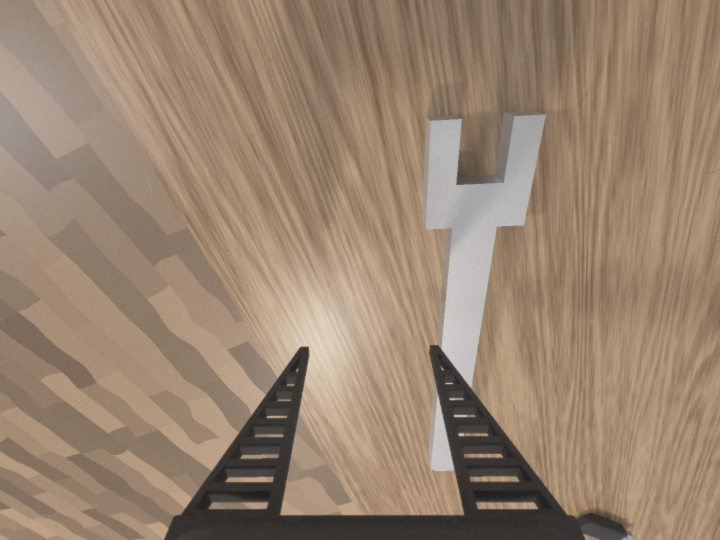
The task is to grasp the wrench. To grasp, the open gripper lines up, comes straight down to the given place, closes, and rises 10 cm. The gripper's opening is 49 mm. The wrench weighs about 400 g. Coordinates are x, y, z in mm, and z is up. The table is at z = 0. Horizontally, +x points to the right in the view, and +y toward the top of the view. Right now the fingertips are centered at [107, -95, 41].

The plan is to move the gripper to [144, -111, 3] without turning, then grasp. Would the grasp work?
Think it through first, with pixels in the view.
Open fingertips: [392, 321] and [486, 320]
Their height above the table: 3 mm
Way in: clear.
The fingers overlap it by 8 mm from their tips.
Width at the pads: 18 mm
Once gripped, the pads press on it head-on.
Weight: about 400 g
Center of mass: [458, 326], 2 mm horizontally from the middle of where it's gripped
The pads can hold that.
Answer: Yes

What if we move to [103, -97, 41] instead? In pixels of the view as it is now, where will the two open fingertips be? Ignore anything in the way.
[300, 353] and [419, 351]

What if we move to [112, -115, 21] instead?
[328, 351] and [429, 350]

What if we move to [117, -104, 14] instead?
[338, 325] and [439, 323]
